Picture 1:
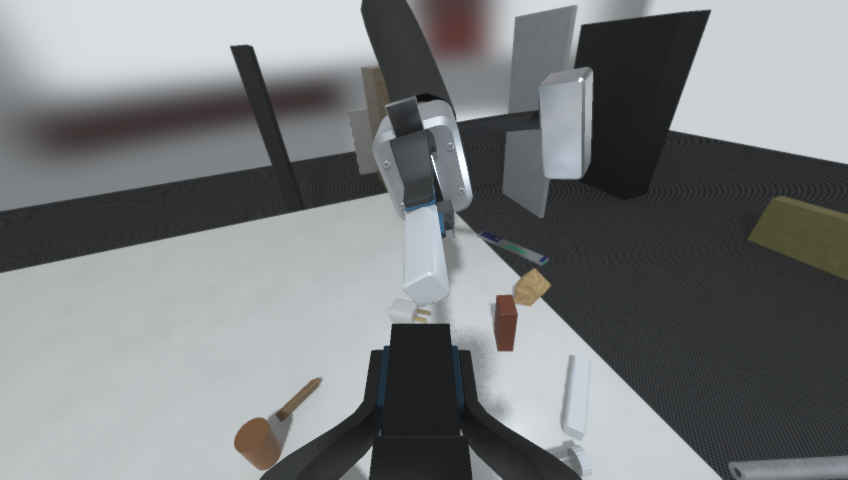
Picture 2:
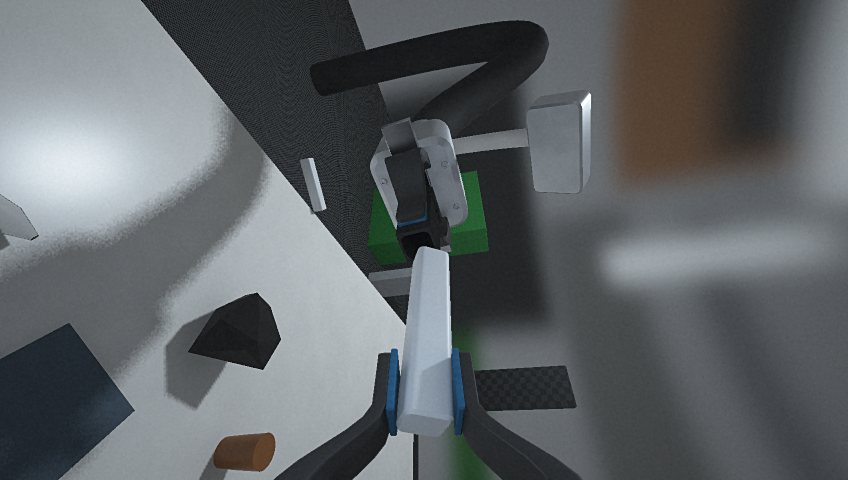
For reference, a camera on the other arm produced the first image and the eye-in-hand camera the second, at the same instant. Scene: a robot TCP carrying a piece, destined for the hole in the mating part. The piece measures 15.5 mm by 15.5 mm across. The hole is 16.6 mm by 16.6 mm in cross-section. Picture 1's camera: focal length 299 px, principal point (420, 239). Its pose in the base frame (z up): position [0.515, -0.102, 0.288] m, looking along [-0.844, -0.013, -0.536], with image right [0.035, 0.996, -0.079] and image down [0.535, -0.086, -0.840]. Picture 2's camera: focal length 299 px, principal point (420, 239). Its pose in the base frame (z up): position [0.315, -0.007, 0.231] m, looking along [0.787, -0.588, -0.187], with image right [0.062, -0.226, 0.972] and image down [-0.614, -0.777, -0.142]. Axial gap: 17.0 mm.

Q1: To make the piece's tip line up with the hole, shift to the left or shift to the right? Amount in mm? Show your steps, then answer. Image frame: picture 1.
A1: Leading end at (426, 292), hole at (420, 340)
Gap along the axis ≈ 17.0 mm
Pushed straight in, it lands at (427, 326)
Its miss has a component of 6.8 px to the right
Scale that way ≈ 2.79 px/mm
Offset = 6.8 / 2.79 = 2.4 mm
Answer: left, 2.4 mm
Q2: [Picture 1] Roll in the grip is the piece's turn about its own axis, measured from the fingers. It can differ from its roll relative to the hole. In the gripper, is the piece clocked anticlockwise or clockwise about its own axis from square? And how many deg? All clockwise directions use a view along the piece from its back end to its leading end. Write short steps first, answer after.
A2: Across its leading end, its midline runs from (412, 299) to (440, 284)
Square in the fingers, that would run from (410, 296) to (442, 288)
So it's rolled about 17° clockwise
Answer: clockwise, 17 deg
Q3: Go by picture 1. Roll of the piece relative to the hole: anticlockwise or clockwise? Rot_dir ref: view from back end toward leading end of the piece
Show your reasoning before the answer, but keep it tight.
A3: Across its leading end, its midline runs from (412, 299) to (440, 284)
Matched to the hole, that would run from (409, 292) to (443, 291)
So it's rolled about 34° clockwise
Answer: clockwise
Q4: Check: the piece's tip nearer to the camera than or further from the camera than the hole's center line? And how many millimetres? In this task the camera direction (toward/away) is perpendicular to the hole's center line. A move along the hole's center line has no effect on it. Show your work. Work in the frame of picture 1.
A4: Picture 1: leading end at (426, 292), hole at (420, 340)
Picture 2: leading end at (430, 259), hole at (418, 245)
Let g be the gap along the axis, d the offset away from picture 1's camera, and s the offset to the right in picture 1
s ≈ 2.4 mm
In picture 1 it looks 18.3 mm out along the axis: 0.81 g - 0.59 d + 0.01 s = 18.3
In picture 2 it looks 6.5 mm across the axis (right is positive): -0.94 d - 0.34 s = 6.5
Solving: g = 16.9 mm, d = -7.8 mm
Answer: nearer, 7.8 mm
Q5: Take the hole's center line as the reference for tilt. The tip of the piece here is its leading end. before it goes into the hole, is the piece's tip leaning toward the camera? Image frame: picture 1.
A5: yes
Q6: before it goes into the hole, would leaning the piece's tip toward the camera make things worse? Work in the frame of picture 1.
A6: yes
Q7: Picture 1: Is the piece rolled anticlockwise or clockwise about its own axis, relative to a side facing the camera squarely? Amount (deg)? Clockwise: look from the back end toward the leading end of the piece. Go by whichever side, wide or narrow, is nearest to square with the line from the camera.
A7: clockwise, 30 deg
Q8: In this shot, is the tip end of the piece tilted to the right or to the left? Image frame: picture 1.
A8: It's tilted to the right.
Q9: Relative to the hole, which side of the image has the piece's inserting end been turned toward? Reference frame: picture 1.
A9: Right
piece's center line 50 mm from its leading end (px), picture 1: (422, 227)
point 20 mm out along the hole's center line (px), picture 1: (420, 300)
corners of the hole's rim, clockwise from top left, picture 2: (399, 237), (428, 230), (436, 253), (408, 260)
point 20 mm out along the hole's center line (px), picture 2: (416, 269)
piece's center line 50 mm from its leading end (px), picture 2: (426, 349)
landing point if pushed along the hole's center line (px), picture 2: (430, 239)
